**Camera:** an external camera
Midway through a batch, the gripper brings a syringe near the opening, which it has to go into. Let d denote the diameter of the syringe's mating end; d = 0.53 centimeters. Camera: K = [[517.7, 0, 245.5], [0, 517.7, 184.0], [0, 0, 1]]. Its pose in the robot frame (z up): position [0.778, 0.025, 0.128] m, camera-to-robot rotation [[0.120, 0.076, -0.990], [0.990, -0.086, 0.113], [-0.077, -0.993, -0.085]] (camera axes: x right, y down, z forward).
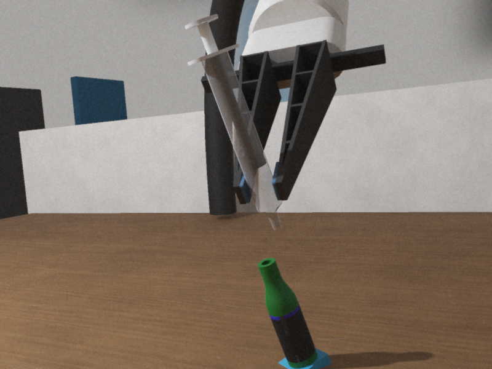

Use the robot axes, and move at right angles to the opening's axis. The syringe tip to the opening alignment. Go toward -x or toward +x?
-x
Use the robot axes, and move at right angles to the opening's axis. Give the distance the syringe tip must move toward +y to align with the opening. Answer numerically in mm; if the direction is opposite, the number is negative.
-10
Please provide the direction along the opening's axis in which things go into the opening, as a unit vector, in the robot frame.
[-0.13, 0.29, -0.95]
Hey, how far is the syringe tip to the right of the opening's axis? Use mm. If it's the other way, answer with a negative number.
+12
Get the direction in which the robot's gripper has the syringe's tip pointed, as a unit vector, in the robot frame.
[-0.13, 0.29, -0.95]
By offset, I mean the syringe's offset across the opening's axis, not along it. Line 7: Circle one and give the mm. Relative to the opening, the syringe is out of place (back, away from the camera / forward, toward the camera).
Forward, toward the camera, 16 mm
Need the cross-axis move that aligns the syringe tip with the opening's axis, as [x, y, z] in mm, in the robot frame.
[-16.6, -10.4, -0.9]
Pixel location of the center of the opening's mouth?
[266, 262]
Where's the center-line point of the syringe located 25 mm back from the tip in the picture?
[260, 182]
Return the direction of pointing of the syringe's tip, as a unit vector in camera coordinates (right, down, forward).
[0.34, 0.91, 0.24]
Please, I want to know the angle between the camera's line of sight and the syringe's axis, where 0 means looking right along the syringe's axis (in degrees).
71
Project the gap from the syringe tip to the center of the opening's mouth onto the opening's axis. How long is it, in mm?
22 mm
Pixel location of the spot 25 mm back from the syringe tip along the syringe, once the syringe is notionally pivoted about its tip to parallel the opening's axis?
[260, 182]
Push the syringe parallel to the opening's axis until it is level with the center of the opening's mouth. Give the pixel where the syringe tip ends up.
[291, 266]
